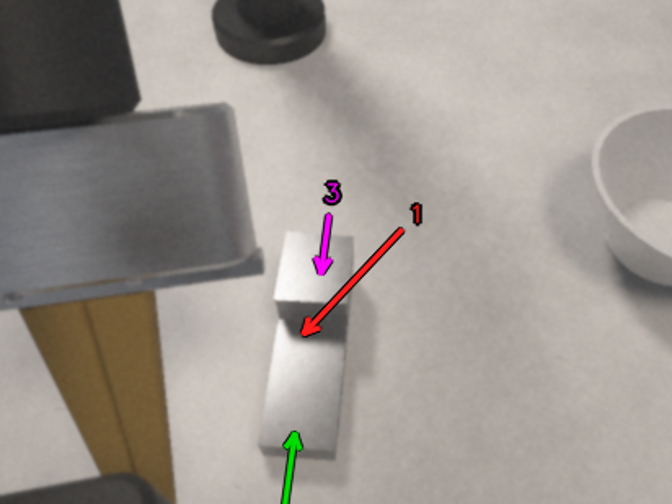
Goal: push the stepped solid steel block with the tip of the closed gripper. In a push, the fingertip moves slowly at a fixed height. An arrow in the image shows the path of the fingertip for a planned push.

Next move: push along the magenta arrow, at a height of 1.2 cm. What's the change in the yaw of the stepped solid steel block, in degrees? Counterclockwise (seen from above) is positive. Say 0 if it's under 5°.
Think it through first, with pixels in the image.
The push goes from (328, 215) to (321, 272).
In the image, it goes mostly down.
The center of mass is at (313, 326).
The push's line passes through the center of mass.
Pushing down, through the center of mass, slides it with almost no turn.
Answer: 0
